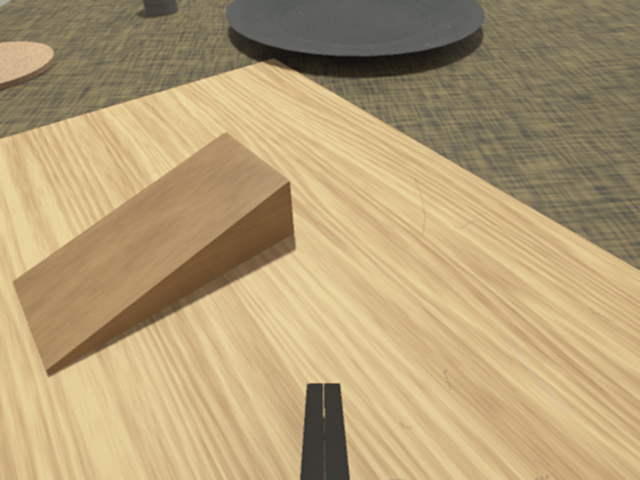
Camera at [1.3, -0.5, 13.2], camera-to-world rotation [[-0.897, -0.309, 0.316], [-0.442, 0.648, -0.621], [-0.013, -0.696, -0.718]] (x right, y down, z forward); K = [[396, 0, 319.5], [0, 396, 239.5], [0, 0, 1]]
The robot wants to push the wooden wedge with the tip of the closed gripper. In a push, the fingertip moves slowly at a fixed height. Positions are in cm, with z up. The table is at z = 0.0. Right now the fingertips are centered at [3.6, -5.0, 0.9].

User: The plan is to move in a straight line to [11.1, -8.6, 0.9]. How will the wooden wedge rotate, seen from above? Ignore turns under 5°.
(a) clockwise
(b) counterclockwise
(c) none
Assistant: c

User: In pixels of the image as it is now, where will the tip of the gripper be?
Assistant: [202, 247]

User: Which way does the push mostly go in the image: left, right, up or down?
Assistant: up

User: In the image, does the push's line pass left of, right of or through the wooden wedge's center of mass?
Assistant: Through it
